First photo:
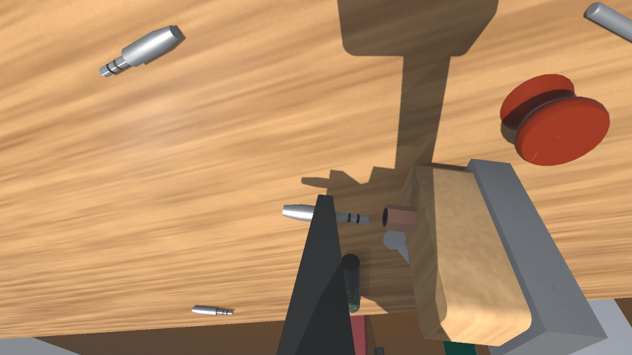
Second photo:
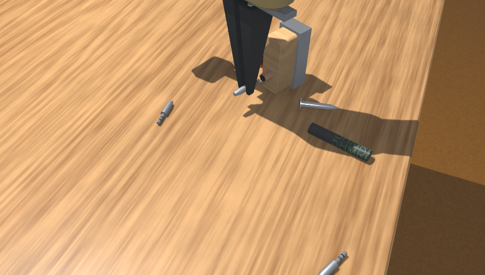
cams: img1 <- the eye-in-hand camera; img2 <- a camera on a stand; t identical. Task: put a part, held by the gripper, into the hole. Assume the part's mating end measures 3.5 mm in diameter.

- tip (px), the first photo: [369, 220]
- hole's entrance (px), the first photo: [385, 216]
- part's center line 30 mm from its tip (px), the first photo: [294, 211]
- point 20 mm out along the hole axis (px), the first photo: [335, 211]
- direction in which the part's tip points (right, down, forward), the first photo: [0.99, 0.12, 0.03]
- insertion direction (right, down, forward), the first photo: [0.99, 0.12, 0.03]
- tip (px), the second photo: [259, 80]
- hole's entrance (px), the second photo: [262, 78]
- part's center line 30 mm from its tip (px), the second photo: [237, 92]
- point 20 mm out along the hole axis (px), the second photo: [248, 86]
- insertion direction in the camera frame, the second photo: [0.74, -0.47, 0.49]
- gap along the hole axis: 6.1 mm
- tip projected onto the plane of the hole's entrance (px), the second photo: [263, 77]
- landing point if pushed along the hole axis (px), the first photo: [384, 221]
